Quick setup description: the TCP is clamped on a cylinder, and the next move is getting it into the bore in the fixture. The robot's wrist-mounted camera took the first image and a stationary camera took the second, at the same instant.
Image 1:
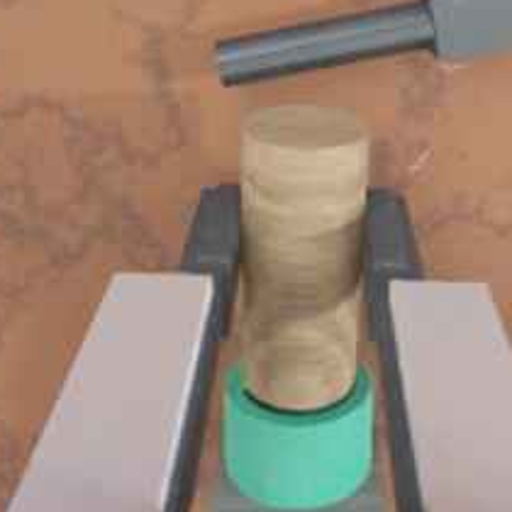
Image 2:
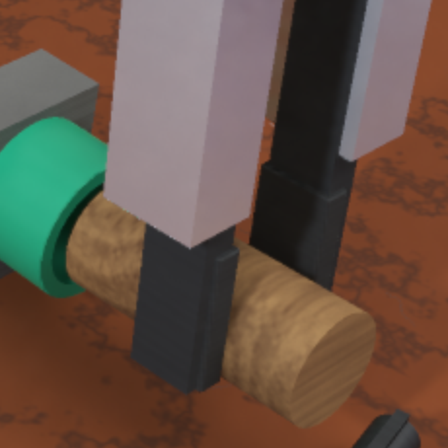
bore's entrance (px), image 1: (298, 380)
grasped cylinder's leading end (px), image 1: (298, 371)
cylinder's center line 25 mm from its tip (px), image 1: (300, 294)
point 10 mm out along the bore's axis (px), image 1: (298, 349)
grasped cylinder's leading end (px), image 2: (108, 233)
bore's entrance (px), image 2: (95, 231)
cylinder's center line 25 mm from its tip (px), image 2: (179, 277)
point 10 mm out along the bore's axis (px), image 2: (123, 250)
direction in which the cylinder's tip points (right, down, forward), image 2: [-0.63, -0.44, 0.64]
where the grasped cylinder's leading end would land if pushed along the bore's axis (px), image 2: (96, 225)
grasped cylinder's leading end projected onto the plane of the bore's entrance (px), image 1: (298, 384)
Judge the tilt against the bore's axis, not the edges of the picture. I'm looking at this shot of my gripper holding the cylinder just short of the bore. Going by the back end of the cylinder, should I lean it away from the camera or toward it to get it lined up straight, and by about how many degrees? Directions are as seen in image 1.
Away from the camera, 5°
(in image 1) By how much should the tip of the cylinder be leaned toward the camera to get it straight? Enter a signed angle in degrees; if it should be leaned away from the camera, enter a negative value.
5°
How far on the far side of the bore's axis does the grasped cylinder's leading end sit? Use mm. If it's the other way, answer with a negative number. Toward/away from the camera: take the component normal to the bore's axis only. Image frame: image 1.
-2
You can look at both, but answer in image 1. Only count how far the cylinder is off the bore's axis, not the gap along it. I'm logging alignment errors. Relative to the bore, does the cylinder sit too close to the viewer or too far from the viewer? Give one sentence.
It sits too close to the viewer.
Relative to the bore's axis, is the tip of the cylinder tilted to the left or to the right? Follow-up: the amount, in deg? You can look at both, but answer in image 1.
1° left
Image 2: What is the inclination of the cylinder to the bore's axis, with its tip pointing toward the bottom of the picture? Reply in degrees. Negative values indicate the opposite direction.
+2
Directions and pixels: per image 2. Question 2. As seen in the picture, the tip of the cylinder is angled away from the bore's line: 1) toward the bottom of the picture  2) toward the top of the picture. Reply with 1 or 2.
1
